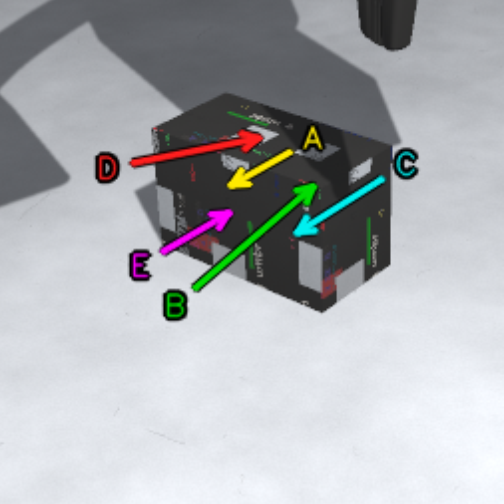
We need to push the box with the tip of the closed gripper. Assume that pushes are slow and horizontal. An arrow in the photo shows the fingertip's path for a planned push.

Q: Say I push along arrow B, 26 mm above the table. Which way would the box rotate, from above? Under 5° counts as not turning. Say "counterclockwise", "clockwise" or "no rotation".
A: counterclockwise
